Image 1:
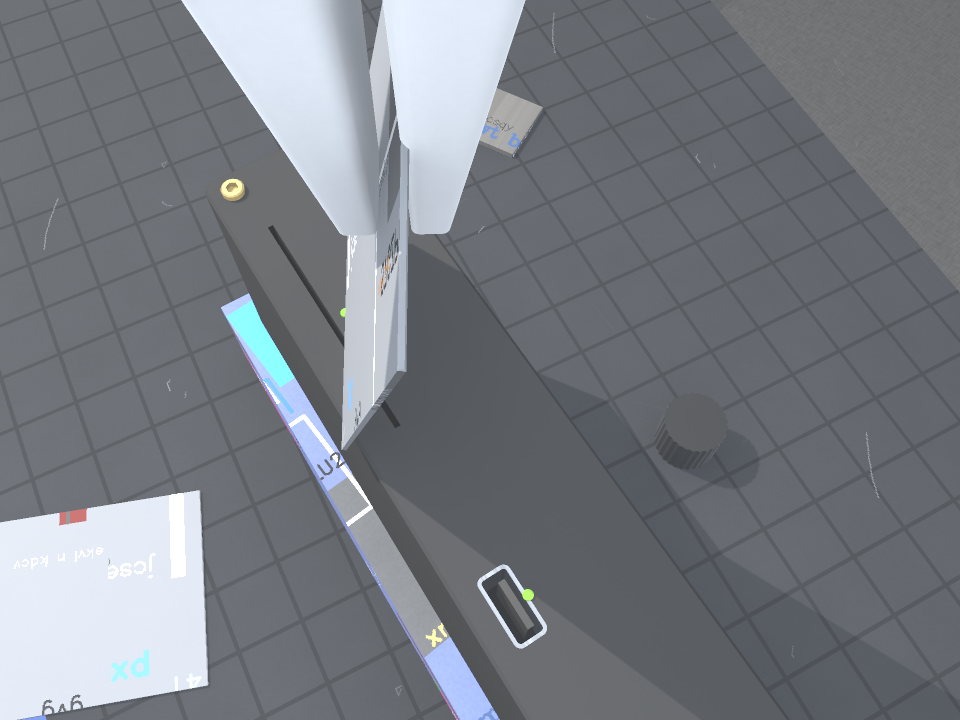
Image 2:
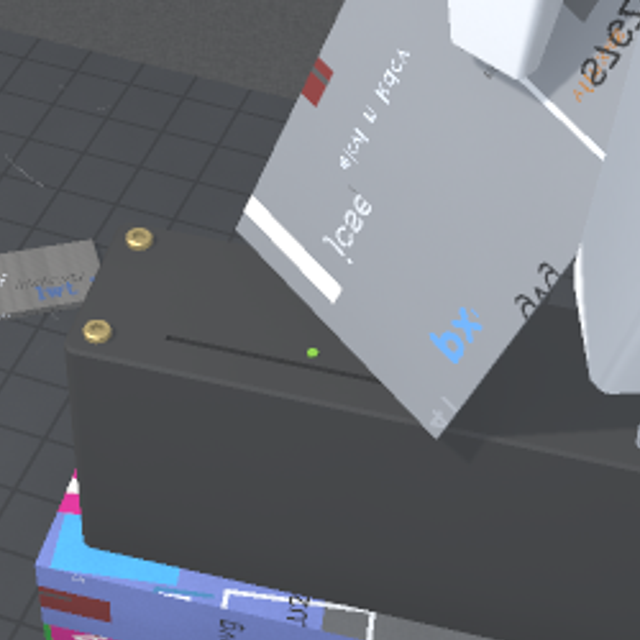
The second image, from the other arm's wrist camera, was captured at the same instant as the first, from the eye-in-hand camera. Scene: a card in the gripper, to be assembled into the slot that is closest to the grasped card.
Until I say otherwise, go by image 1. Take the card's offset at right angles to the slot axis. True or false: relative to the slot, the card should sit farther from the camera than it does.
True

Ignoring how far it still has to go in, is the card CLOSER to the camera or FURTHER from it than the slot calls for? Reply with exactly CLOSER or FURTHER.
CLOSER

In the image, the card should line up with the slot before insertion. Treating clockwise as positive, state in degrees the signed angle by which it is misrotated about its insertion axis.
+30.6°

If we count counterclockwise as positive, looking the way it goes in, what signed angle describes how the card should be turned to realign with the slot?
30.6°

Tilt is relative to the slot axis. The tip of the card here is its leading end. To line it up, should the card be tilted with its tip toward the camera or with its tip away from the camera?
Tilt it 17.5° with its tip toward the camera.

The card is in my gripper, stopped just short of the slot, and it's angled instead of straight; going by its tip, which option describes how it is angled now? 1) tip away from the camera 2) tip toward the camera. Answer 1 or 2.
1

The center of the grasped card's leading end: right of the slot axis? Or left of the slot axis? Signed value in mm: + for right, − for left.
3.7

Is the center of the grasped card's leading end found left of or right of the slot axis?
right
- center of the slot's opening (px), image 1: (330, 321)
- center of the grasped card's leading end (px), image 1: (347, 311)
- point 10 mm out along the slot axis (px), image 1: (323, 296)
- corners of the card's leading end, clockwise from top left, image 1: (348, 187), (353, 187), (346, 443), (341, 442)
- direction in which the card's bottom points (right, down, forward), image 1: [-0.21, 0.19, 0.96]
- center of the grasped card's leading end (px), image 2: (335, 332)
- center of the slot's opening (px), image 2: (308, 366)
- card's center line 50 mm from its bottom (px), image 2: (464, 118)
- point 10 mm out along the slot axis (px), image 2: (312, 326)
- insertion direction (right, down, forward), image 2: [-0.02, 0.57, 0.82]
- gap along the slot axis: 7.1 mm
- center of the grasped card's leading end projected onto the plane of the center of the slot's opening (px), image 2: (331, 360)
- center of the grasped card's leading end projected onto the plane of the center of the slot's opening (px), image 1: (351, 328)

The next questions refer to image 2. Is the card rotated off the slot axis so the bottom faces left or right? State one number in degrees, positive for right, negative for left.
-18.7
